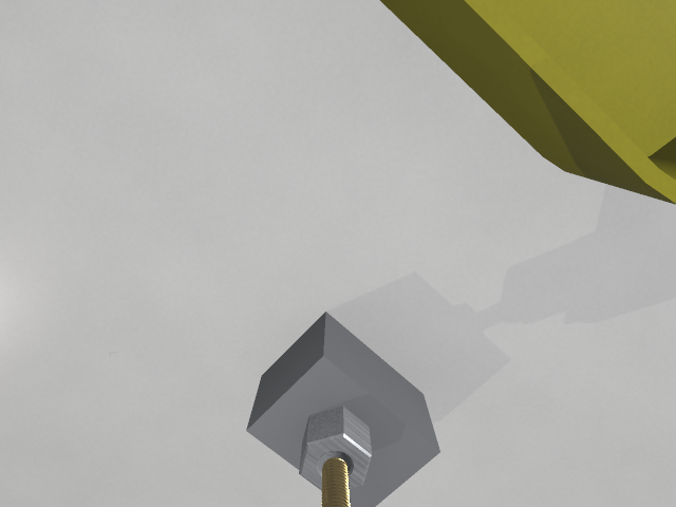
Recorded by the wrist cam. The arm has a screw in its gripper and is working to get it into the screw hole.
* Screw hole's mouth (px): (335, 466)
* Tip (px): (335, 467)
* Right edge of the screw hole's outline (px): (351, 466)
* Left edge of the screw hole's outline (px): (318, 466)
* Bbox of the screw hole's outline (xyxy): [318, 452, 351, 479]
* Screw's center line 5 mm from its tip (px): (335, 487)
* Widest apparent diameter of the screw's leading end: 25 px
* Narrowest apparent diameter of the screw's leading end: 21 px
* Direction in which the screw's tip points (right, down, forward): [-0.02, -0.26, 0.97]
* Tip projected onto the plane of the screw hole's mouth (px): (335, 466)
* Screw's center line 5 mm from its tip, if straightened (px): (334, 488)
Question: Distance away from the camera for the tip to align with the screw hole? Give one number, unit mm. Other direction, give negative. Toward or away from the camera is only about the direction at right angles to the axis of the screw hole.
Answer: 0
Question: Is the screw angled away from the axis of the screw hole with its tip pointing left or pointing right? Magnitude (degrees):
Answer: Left, 1.3°
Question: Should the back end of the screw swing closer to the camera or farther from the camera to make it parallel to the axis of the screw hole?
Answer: Farther
